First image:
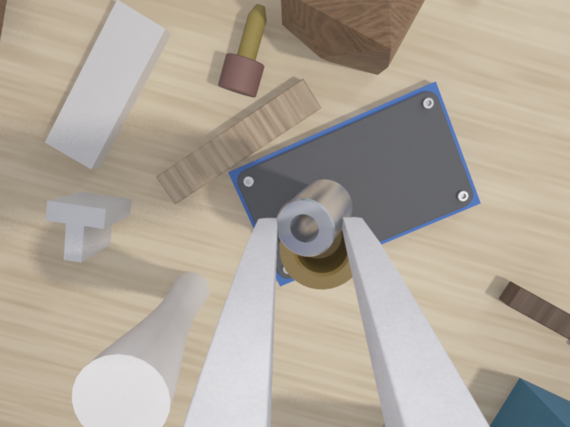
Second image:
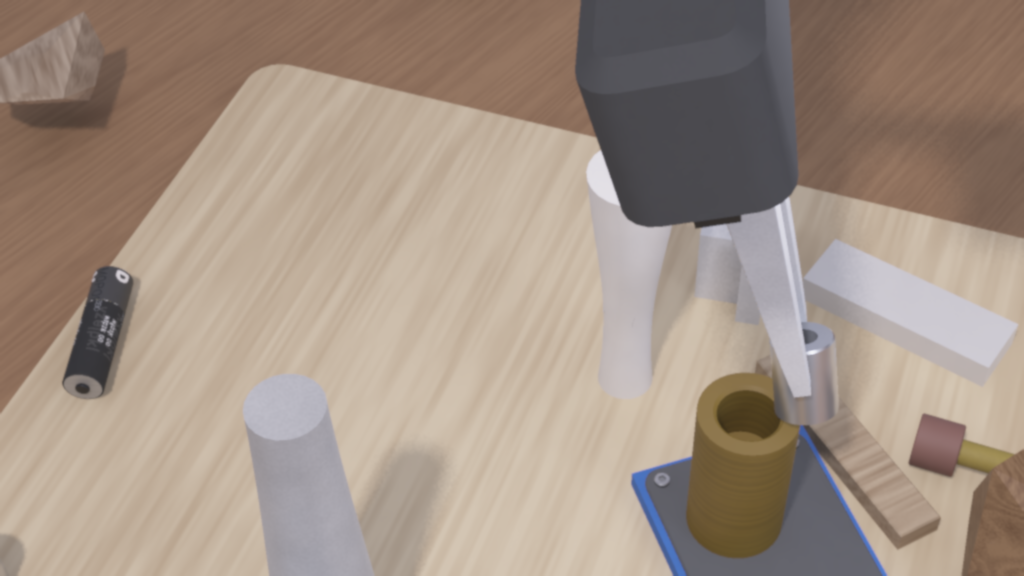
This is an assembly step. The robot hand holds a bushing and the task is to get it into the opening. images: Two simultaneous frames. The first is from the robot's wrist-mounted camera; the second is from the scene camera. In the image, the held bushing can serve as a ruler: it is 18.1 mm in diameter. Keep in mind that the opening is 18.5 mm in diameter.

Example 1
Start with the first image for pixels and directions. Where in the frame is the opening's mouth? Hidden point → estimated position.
[322, 248]
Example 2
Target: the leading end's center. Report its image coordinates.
[325, 205]
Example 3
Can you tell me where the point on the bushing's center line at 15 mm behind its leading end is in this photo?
[312, 219]
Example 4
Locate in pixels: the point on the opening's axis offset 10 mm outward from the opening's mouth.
[324, 255]
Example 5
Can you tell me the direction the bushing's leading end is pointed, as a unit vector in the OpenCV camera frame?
[0.35, -0.30, 0.89]
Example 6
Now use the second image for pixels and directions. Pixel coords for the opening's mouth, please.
[748, 413]
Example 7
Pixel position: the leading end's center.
[806, 407]
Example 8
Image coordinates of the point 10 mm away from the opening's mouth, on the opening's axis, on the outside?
[751, 391]
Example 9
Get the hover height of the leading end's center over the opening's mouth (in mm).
4.7 mm
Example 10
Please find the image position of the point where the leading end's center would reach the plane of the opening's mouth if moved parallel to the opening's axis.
[804, 418]
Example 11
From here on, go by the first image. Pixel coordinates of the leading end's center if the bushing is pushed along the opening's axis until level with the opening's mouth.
[324, 203]
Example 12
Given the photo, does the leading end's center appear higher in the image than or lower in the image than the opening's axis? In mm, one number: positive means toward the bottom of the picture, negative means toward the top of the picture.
-15.9
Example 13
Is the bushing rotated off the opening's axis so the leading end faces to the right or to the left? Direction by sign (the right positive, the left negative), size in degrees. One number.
20
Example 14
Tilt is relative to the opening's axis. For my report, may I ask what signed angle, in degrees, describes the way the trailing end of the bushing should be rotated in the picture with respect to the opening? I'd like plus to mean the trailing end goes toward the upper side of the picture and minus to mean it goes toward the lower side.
+9°
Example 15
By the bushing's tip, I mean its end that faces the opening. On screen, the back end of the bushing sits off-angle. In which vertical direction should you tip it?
Up
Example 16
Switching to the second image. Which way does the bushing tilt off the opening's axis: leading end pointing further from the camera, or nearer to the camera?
Nearer
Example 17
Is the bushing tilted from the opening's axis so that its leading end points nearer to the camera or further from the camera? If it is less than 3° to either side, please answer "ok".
Nearer
